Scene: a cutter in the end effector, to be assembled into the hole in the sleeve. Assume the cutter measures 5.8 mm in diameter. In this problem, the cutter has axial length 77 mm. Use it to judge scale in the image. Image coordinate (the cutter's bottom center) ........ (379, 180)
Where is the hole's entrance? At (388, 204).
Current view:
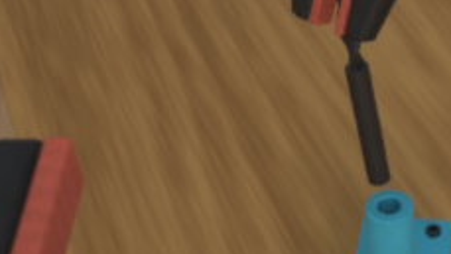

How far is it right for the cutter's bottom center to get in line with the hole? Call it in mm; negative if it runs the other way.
+1.9
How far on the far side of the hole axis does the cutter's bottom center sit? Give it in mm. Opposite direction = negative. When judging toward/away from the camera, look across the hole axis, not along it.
+6.3
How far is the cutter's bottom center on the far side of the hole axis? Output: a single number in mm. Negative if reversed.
+6.3
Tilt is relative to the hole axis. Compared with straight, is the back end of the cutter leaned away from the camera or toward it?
Away from the camera
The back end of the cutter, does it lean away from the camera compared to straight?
Yes
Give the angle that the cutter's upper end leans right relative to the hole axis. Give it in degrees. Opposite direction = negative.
-6
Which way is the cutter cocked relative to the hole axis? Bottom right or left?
right
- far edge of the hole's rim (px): (388, 196)
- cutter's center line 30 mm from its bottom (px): (359, 80)
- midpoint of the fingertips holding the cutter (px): (332, 28)
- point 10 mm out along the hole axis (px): (387, 174)
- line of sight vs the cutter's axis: 54°
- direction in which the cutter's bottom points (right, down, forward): [0.15, 0.83, 0.53]
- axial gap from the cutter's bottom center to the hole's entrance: 2.6 mm
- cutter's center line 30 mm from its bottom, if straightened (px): (373, 85)
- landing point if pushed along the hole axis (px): (380, 188)
